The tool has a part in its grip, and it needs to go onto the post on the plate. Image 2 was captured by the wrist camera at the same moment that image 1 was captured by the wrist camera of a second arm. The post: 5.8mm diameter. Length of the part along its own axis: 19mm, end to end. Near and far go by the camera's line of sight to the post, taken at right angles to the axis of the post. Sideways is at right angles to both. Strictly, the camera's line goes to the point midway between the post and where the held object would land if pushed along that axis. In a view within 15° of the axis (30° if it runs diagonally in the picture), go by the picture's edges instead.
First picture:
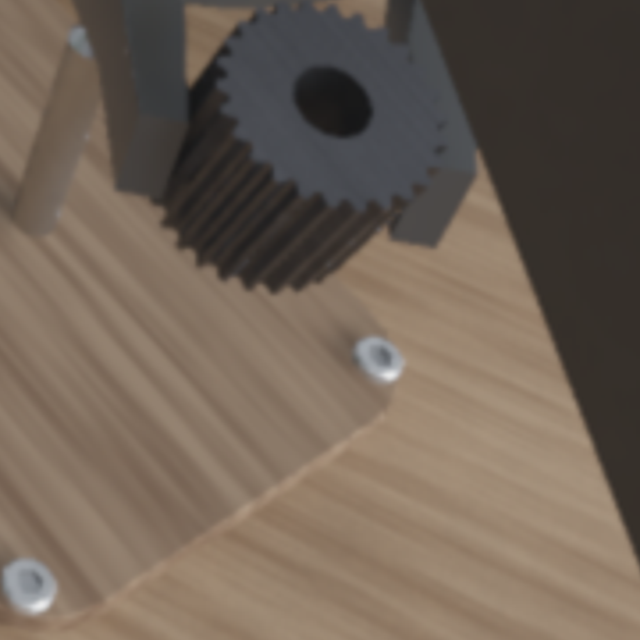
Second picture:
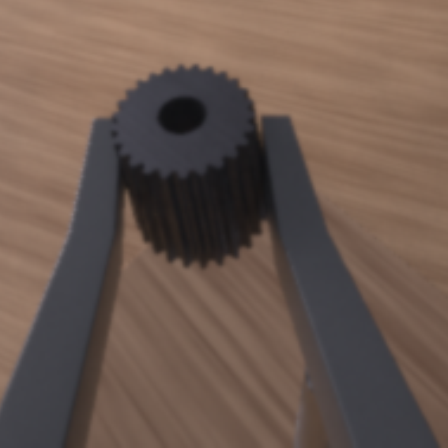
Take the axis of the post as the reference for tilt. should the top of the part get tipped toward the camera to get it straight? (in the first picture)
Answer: no
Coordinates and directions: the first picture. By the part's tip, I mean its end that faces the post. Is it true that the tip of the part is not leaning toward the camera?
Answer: Yes
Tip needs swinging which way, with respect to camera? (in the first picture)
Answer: Toward the camera.
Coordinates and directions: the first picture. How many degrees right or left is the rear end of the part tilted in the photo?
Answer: 8° right.
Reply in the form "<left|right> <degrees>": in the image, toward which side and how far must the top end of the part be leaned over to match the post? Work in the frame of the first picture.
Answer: left 8
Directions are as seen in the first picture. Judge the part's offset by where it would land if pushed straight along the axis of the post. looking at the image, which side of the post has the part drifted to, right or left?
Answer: right
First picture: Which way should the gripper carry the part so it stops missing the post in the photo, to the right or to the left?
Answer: It should carry it to the left.
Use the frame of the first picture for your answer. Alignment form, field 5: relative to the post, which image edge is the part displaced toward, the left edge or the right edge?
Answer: Right edge
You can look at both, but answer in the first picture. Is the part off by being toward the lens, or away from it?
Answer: Toward the lens, 16 mm.
